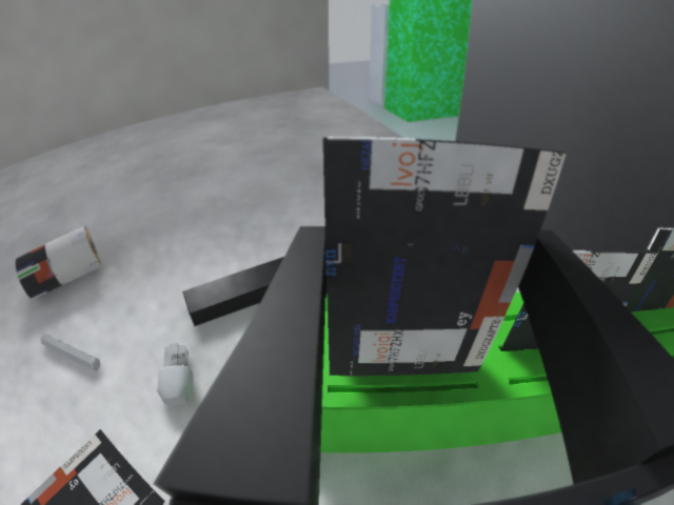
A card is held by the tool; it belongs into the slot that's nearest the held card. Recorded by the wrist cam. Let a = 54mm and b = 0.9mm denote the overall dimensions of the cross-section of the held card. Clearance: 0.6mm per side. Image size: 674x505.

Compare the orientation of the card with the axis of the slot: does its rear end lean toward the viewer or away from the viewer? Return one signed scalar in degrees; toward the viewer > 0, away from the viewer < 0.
0
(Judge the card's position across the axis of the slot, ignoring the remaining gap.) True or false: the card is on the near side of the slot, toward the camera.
False
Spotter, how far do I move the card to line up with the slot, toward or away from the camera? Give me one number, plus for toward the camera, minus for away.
+2.0 mm
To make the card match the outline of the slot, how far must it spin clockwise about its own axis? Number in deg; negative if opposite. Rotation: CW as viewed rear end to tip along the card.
0
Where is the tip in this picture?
x=405, y=374
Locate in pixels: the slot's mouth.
x=405, y=388
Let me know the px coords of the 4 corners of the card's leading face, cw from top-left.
x=333, y=373, x=473, y=370, x=474, y=372, x=333, y=376
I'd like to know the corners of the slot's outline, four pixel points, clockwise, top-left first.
x=330, y=386, x=475, y=382, x=476, y=386, x=330, y=391
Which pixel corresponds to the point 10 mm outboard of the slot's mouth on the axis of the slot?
x=409, y=374
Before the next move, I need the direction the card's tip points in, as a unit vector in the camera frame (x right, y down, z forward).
[0.00, 0.77, 0.64]
